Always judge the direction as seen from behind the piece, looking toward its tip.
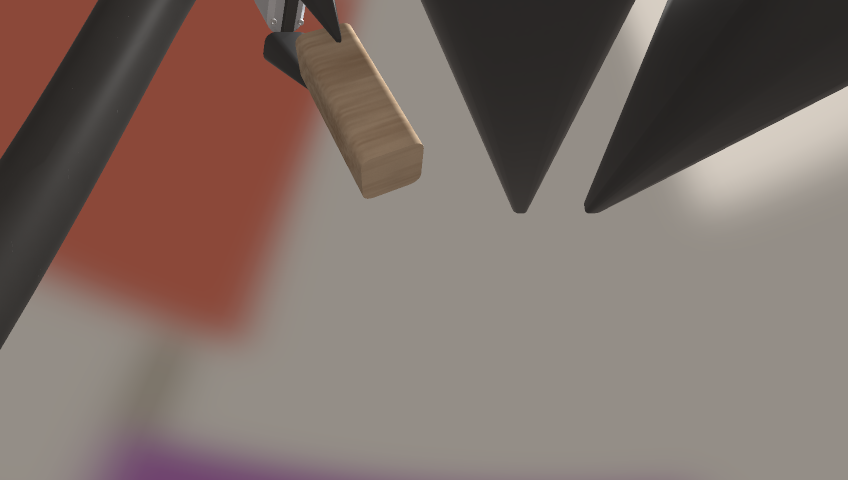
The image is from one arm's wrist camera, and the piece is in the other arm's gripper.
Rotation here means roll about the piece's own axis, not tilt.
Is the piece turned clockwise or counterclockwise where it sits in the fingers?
clockwise
